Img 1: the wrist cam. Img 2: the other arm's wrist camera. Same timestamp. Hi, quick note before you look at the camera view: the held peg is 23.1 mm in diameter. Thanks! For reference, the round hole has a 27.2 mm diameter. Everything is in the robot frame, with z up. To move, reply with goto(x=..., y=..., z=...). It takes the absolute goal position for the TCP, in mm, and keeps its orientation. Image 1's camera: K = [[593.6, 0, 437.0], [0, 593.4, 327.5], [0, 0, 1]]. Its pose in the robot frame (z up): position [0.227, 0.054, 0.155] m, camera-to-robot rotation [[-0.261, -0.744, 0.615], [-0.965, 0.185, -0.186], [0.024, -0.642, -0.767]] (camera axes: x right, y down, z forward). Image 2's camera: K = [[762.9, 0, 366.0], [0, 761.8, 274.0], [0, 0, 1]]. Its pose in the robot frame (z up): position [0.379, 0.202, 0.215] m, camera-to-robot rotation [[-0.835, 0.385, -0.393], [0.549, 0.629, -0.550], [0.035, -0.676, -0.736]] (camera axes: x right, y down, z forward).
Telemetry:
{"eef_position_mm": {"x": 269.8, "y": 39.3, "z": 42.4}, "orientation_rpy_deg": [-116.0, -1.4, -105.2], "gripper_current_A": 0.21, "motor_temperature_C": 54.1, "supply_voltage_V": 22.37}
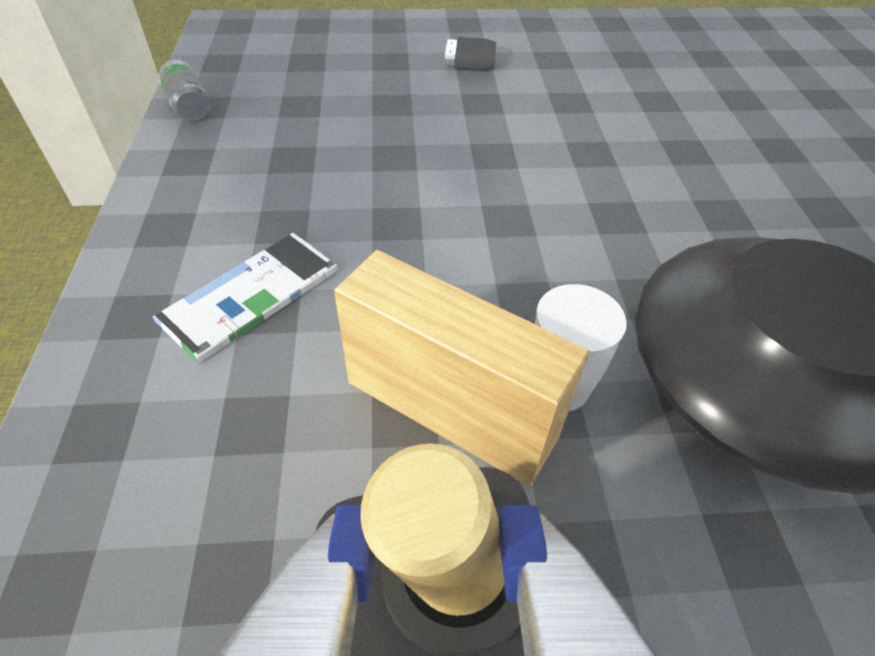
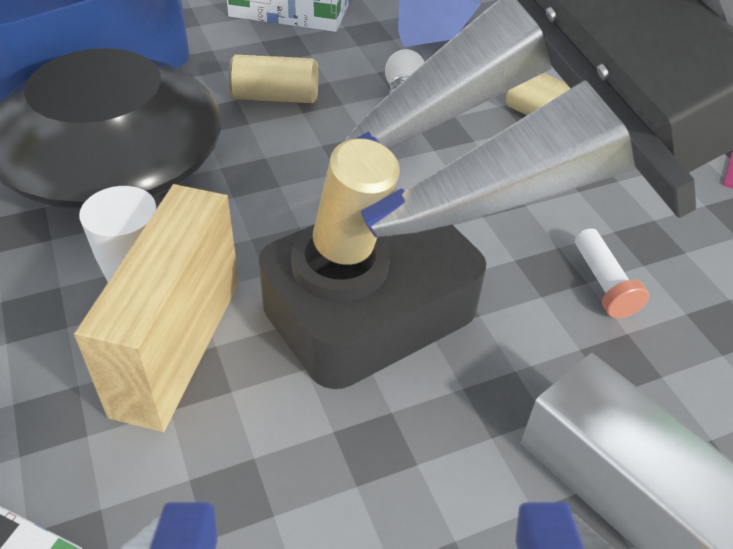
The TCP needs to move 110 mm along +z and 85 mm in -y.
goto(x=269.8, y=-45.7, z=152.4)
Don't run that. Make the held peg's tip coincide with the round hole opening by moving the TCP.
goto(x=270.7, y=39.3, z=36.7)
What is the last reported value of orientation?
[-116.0, -1.4, -105.2]
